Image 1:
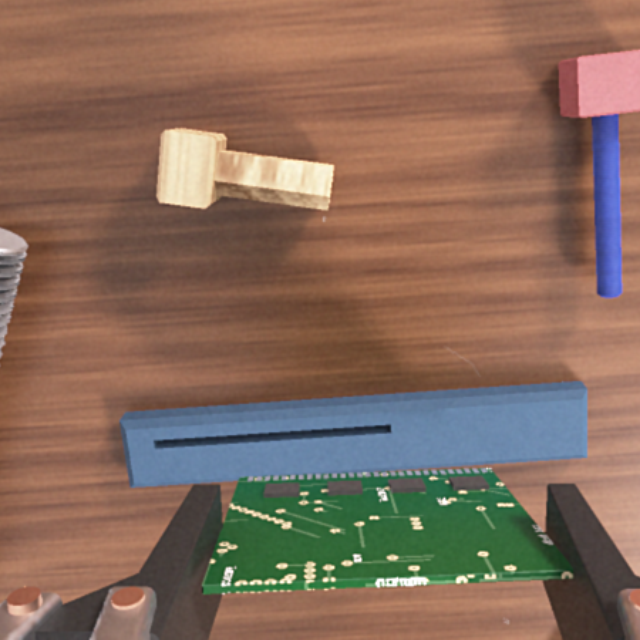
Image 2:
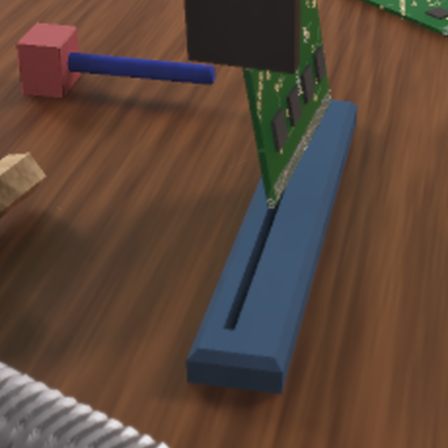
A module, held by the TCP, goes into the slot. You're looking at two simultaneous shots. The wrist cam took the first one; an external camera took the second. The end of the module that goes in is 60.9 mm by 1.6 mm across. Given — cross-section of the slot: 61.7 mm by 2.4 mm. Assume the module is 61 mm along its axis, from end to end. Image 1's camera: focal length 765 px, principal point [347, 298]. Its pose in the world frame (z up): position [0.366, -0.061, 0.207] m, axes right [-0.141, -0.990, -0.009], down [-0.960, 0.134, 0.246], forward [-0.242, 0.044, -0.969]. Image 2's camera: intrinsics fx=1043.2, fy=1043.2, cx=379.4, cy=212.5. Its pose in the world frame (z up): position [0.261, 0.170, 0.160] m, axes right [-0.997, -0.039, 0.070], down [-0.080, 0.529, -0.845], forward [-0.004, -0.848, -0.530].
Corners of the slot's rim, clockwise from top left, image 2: [278, 180], [288, 181], [234, 329], [223, 328]
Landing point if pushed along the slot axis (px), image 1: [364, 451]

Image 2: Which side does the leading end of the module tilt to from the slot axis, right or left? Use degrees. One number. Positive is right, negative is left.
10

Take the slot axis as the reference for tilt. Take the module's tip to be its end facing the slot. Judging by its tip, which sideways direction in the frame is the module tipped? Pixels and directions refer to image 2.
Right
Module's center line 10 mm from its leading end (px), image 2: [296, 111]
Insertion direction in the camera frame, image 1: [0.01, -0.25, 0.97]
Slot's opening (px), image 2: [259, 246]
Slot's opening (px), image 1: [272, 436]
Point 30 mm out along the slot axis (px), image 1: [258, 494]
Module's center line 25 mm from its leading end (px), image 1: [373, 509]
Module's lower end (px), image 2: [302, 149]
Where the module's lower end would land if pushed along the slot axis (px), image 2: [301, 197]
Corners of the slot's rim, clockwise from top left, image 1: [154, 440], [389, 424], [390, 433], [155, 448]

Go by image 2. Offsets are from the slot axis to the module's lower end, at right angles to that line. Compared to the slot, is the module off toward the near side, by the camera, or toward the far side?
Toward the far side, 22 mm.

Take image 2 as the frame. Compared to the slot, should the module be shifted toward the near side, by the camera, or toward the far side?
Toward the near side, 22 mm.
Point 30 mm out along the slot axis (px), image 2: [260, 130]

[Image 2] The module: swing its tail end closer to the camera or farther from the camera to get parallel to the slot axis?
Closer

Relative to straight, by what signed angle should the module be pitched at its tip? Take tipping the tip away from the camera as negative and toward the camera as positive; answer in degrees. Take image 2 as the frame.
-6°
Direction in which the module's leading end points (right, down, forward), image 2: [0.11, 0.88, 0.45]

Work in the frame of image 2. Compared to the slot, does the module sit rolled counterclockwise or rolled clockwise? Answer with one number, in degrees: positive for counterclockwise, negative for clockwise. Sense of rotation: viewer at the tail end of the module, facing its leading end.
-3

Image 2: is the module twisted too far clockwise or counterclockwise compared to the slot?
clockwise
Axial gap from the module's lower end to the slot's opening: 13 mm
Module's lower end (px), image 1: [365, 475]

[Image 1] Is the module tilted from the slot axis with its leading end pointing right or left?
Left

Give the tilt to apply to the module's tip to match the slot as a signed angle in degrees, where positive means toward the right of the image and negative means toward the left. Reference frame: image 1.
+2°

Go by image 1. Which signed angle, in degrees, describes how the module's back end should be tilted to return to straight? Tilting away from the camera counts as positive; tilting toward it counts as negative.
+11°

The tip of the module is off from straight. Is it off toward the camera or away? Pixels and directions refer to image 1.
away

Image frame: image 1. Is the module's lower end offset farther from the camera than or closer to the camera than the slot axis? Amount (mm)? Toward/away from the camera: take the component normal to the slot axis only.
1 mm farther
